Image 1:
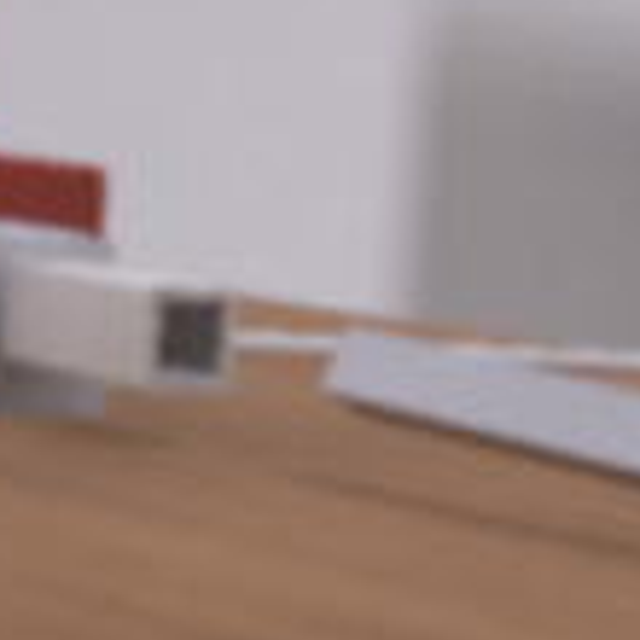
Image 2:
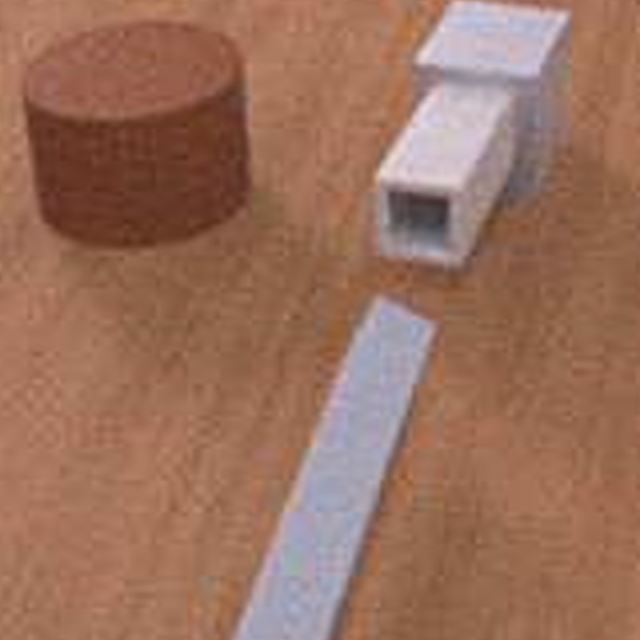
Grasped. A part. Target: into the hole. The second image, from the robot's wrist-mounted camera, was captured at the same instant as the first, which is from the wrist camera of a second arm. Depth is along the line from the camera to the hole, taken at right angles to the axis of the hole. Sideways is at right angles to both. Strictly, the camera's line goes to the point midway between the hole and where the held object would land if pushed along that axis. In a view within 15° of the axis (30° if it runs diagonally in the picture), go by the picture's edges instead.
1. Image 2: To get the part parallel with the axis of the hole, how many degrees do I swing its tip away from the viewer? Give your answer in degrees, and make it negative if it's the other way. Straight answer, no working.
1
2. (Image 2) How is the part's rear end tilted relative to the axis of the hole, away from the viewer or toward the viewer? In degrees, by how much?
away, 1°
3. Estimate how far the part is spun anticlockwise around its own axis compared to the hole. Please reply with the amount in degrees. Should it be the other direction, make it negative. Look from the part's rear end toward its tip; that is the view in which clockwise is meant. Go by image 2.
-26
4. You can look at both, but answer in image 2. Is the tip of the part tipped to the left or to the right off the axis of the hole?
left
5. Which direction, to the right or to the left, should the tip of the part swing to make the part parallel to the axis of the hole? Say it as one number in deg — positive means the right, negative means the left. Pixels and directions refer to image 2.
4
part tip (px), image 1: [357, 372]
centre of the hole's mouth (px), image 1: [190, 339]
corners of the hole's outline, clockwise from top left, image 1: [161, 300], [224, 303], [218, 377], [156, 377]
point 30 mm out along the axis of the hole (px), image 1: [370, 375]
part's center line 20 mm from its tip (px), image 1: [495, 406]
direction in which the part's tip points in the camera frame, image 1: [-0.79, -0.21, 0.57]
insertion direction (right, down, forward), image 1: [-0.76, -0.17, 0.63]
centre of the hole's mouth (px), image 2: [417, 222]
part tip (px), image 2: [394, 331]
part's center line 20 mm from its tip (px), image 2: [351, 443]
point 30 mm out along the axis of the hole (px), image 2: [343, 356]
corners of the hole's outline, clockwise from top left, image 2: [385, 189], [449, 198], [449, 254], [387, 245]
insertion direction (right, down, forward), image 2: [0.22, -0.63, 0.75]
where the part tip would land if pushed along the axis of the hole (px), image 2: [447, 229]
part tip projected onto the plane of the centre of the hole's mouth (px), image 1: [219, 344]
